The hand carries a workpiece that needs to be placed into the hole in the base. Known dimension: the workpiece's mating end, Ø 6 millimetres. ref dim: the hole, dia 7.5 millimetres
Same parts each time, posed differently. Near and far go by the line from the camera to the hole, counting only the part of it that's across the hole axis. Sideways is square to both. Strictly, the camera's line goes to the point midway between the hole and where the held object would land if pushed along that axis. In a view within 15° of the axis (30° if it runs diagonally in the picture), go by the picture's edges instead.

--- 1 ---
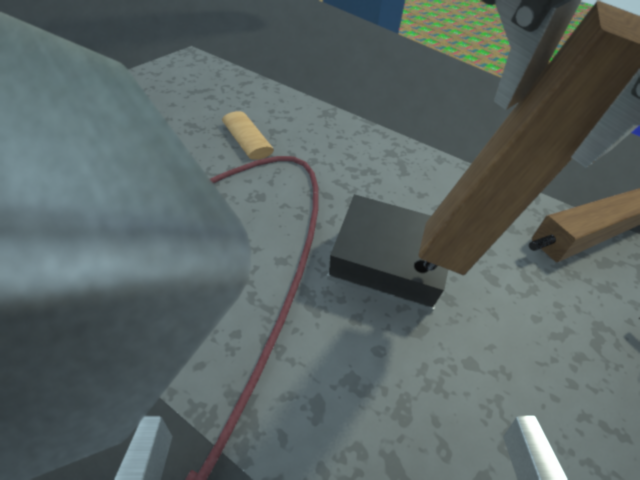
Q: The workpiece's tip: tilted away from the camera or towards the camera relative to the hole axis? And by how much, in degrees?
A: towards, 6 degrees
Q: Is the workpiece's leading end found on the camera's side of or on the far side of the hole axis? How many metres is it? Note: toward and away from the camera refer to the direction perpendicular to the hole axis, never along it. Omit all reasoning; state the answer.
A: camera's side, 0.0019 m
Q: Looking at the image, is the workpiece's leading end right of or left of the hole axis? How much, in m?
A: right, 0.0034 m
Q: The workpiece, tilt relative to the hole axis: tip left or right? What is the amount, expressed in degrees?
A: left, 8 degrees

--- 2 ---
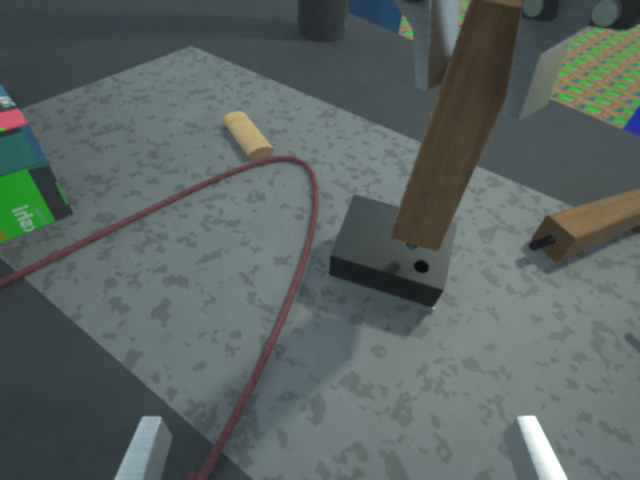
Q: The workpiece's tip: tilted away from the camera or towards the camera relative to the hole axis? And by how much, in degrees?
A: 0 degrees
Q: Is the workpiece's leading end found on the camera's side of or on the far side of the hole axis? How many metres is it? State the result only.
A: far side, 0.0037 m
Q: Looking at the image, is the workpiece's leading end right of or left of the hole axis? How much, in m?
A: left, 0.0085 m
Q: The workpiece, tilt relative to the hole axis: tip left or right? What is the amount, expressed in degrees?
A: 0 degrees

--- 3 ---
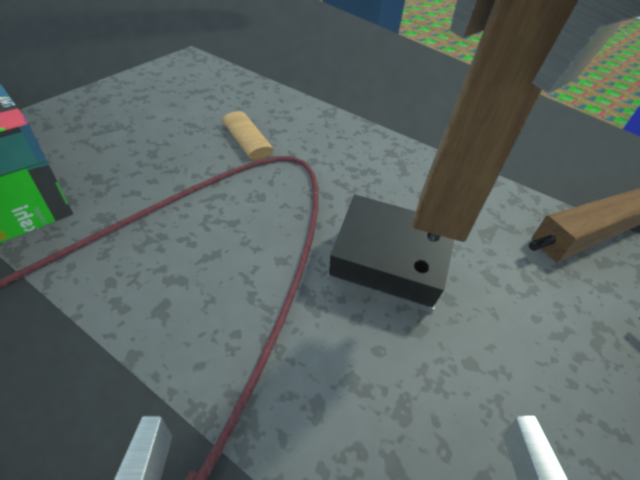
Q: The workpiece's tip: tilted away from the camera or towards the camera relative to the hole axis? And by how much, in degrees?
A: towards, 1 degree
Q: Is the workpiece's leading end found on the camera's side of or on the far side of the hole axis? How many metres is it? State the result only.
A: far side, 0.0015 m
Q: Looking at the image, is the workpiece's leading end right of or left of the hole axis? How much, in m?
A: left, 0.0009 m
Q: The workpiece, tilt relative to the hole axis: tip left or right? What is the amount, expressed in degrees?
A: right, 1 degree

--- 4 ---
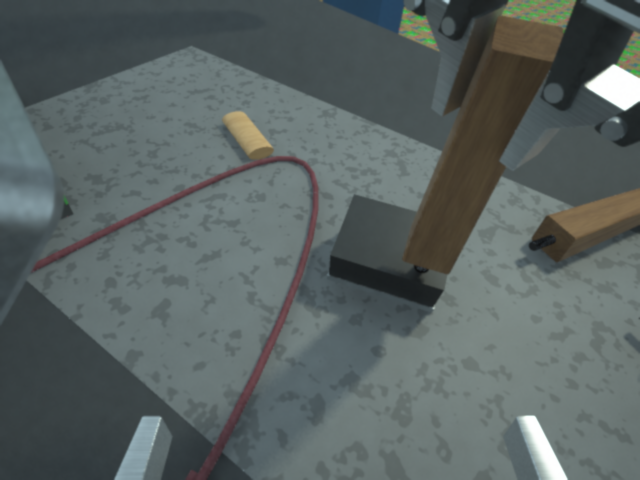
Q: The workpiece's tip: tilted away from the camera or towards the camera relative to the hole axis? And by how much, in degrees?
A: 0 degrees
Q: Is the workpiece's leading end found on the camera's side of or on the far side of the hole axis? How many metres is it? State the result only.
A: 0.0000 m
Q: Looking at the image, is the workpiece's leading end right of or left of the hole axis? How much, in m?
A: 0.0000 m
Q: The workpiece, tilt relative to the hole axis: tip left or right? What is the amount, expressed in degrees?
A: 0 degrees

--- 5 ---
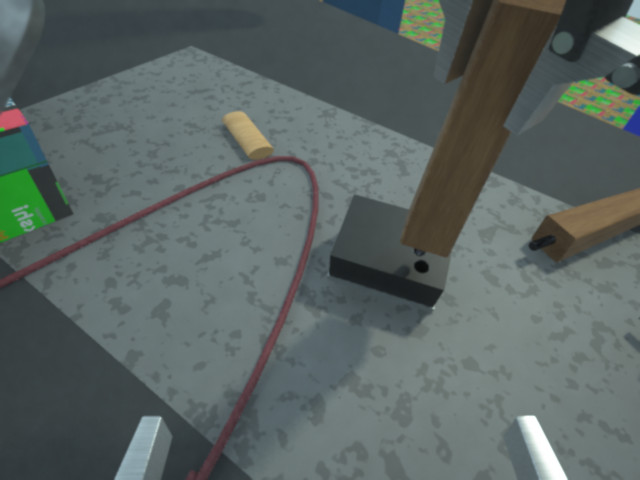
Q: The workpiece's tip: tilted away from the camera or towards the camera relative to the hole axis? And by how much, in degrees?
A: towards, 2 degrees
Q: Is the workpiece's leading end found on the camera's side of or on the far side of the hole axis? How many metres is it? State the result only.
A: far side, 0.0024 m
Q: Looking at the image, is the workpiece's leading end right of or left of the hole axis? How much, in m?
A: left, 0.0039 m
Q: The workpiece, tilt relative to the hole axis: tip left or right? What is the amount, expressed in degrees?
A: 0 degrees

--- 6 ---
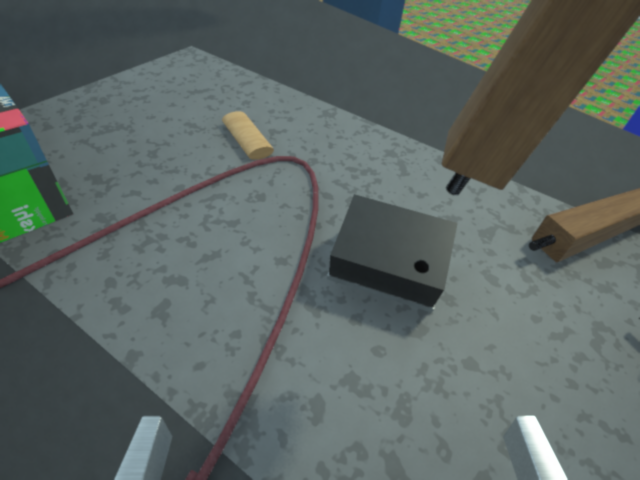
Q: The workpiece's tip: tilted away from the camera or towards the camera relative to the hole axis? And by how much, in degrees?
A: towards, 7 degrees
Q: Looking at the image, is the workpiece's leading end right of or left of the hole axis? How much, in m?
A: left, 0.0015 m
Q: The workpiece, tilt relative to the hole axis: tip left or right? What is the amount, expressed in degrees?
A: left, 8 degrees

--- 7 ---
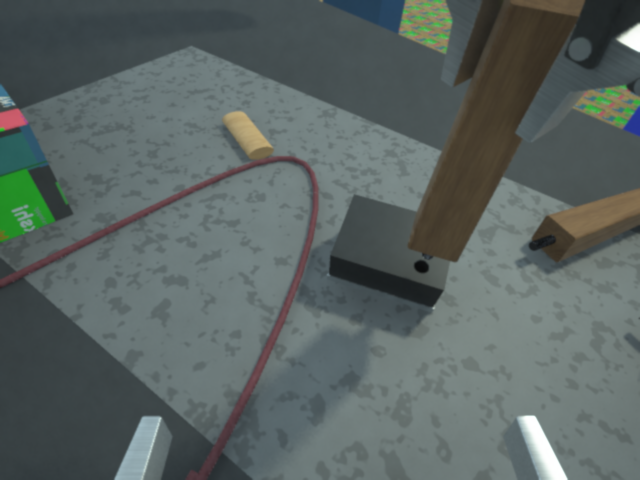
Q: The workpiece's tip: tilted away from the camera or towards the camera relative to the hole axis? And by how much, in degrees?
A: 0 degrees
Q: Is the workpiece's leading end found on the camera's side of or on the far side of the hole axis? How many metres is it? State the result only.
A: far side, 0.0002 m
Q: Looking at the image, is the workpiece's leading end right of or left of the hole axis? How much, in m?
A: right, 0.0002 m
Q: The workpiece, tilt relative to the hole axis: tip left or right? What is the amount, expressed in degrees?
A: 0 degrees

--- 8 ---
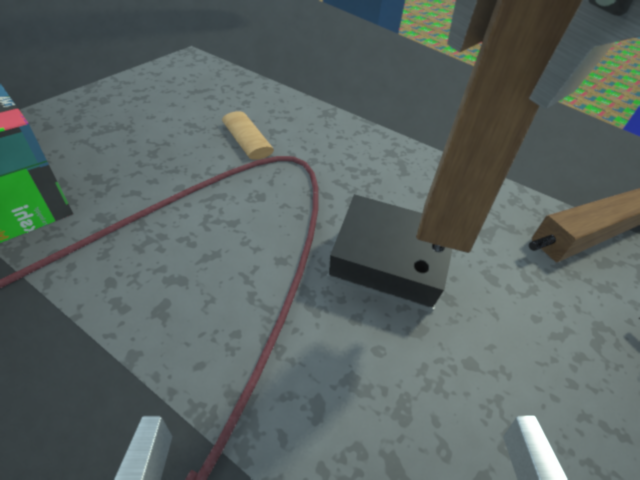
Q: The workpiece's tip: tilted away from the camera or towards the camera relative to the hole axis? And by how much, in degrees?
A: towards, 1 degree
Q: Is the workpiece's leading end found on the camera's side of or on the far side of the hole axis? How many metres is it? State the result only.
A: camera's side, 0.0014 m
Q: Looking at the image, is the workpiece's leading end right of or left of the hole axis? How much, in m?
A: right, 0.0030 m
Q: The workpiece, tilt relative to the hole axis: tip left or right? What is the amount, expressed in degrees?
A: right, 2 degrees
